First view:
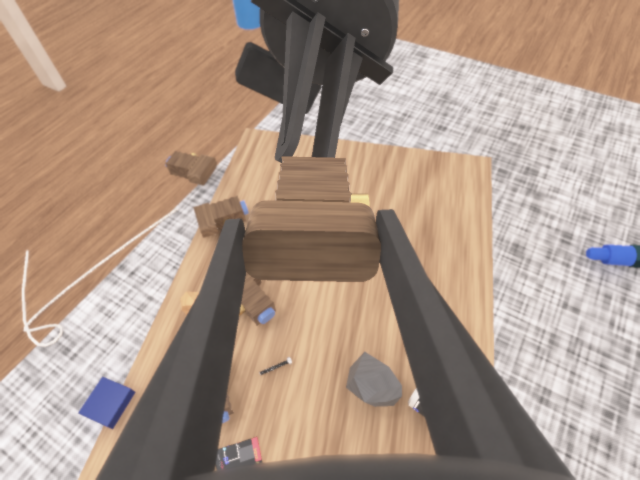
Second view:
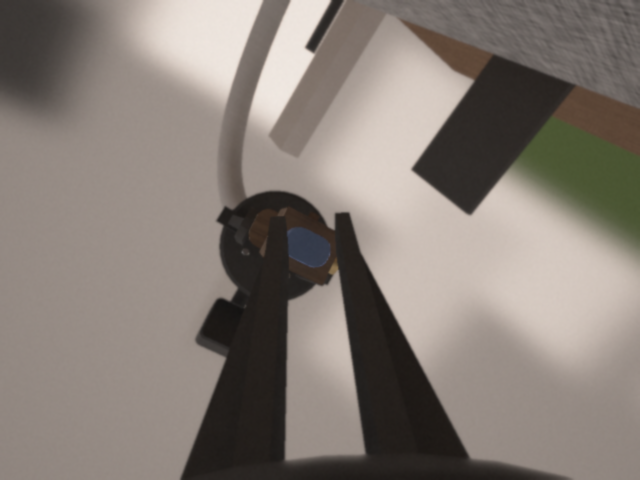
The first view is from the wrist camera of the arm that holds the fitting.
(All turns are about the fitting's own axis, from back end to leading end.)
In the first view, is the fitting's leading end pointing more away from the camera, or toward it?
away

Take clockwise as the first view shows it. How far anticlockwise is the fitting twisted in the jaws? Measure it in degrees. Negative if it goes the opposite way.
-4

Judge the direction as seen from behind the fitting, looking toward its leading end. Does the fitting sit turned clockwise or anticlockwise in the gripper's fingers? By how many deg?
clockwise, 4 deg
